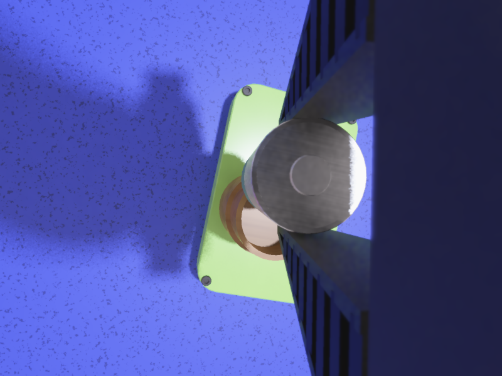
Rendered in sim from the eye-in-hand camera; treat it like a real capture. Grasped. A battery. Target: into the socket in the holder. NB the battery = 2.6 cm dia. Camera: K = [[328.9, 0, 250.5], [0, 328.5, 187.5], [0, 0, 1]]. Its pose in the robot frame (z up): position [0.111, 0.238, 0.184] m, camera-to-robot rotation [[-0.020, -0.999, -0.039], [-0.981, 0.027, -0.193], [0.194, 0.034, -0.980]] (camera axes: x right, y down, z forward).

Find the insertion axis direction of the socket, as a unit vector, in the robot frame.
[0.00, 0.00, -1.00]
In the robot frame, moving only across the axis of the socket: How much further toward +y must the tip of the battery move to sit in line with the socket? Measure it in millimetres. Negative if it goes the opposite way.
-1.8
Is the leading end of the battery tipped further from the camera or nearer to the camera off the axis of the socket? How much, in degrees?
7 deg further
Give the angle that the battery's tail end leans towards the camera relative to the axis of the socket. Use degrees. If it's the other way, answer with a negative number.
7
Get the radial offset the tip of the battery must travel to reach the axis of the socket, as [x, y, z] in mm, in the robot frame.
[-15.4, -1.8, 0.0]
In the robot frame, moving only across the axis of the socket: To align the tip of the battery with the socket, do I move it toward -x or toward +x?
-x
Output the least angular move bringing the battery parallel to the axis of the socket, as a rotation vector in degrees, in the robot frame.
[7, -2, 0]
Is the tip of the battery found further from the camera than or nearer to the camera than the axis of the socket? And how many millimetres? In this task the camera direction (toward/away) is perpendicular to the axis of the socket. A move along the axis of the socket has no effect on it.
5.9 mm nearer
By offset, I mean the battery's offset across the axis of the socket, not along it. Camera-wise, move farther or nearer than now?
Farther
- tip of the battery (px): (276, 179)
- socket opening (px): (277, 218)
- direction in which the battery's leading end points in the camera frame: [-0.07, -0.01, 1.00]
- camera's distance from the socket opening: 12.9 cm
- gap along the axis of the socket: 5.4 mm
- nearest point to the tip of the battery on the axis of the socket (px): (281, 220)
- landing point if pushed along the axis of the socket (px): (272, 179)
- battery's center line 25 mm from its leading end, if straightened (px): (298, 180)
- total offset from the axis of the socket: 15.5 mm
